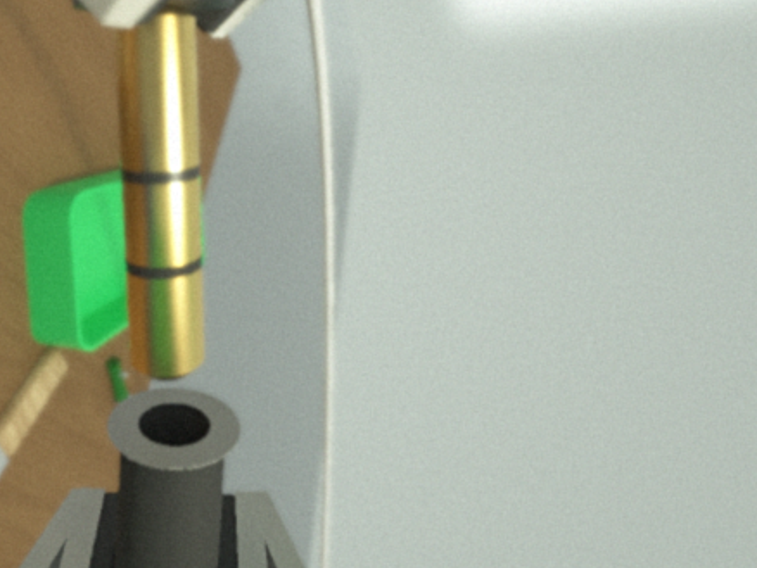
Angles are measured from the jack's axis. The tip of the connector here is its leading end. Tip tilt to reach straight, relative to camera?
2° toward the camera.

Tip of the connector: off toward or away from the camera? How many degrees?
Away, 2°

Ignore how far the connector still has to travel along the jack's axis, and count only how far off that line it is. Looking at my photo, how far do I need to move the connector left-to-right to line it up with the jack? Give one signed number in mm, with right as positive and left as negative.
+1 mm

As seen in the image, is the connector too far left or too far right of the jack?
Too far left

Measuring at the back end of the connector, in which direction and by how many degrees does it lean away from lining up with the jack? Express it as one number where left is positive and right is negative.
+5°

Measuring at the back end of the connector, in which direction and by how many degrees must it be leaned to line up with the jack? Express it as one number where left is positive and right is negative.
-5°

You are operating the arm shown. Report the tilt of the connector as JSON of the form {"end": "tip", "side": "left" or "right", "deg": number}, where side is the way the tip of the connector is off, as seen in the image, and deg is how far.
{"end": "tip", "side": "right", "deg": 5}

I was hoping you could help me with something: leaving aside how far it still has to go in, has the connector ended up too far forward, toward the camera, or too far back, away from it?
forward

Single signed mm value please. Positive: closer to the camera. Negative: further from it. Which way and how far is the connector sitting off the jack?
3
